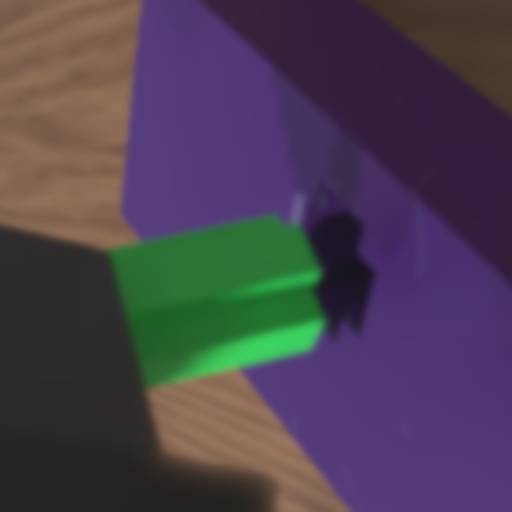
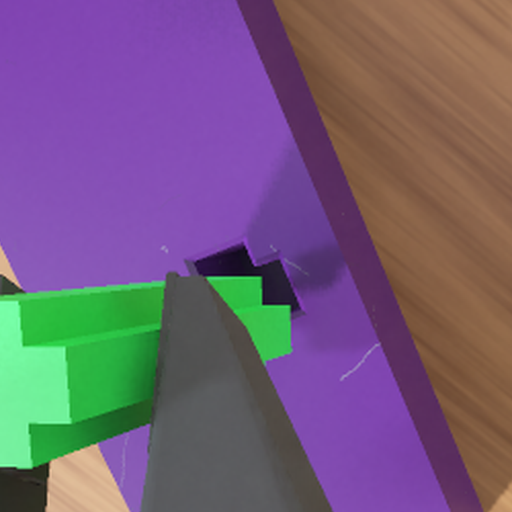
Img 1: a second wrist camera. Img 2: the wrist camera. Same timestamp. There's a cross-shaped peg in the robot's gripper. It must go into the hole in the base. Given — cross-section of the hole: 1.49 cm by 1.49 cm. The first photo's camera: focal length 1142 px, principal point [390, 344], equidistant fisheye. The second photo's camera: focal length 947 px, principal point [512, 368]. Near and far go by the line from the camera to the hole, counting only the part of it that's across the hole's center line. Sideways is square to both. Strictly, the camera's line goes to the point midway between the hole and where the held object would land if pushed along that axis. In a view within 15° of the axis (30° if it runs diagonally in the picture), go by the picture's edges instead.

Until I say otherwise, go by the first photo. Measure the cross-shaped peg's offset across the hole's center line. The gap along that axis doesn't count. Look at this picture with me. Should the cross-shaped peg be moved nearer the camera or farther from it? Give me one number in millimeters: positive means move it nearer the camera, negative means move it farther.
-3.0 mm
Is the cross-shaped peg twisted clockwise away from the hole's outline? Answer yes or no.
Yes
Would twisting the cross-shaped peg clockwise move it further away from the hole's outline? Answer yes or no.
Yes
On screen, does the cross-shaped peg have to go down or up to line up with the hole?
Up
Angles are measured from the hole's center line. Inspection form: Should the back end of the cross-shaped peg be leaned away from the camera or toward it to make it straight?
The back end should be leaned 7° toward the camera.
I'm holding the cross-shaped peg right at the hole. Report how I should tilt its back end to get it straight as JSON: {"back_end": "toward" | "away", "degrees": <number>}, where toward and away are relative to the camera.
{"back_end": "toward", "degrees": 7}
